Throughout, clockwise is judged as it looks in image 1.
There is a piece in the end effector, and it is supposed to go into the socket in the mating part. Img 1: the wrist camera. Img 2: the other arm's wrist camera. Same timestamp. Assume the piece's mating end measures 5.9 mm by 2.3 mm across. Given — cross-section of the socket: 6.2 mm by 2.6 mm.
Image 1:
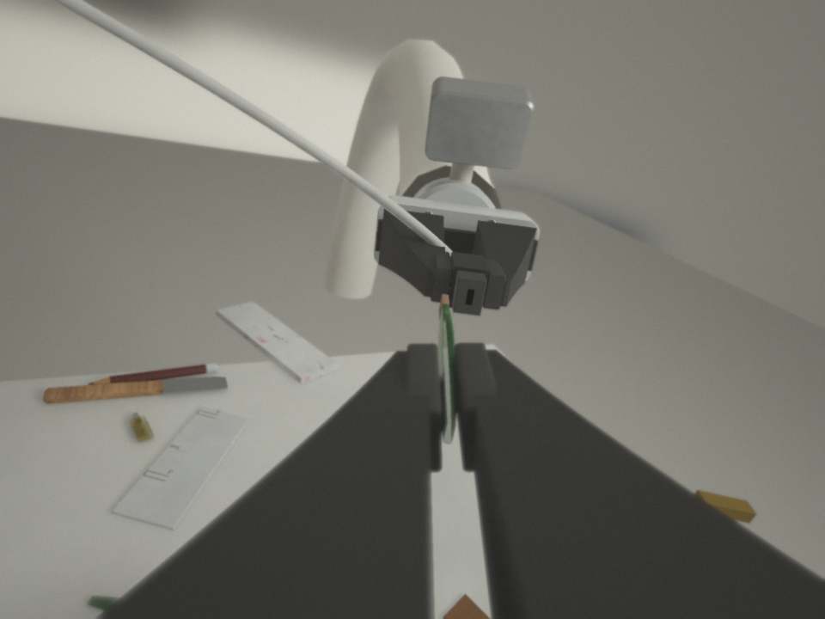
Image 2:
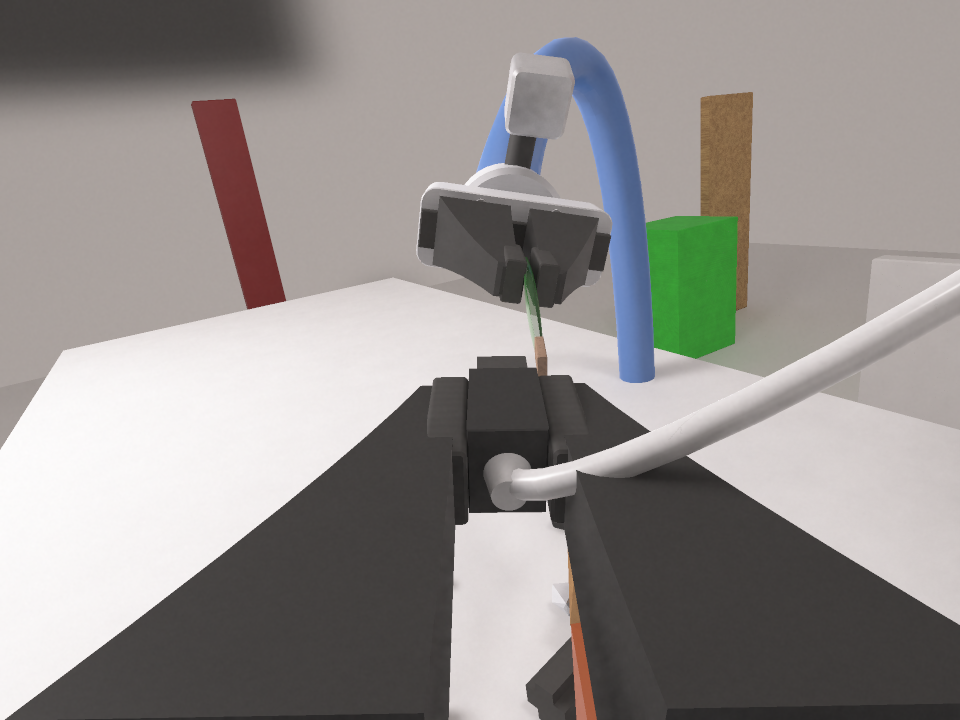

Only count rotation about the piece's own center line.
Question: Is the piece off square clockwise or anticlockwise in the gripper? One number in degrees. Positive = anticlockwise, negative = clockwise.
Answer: -12
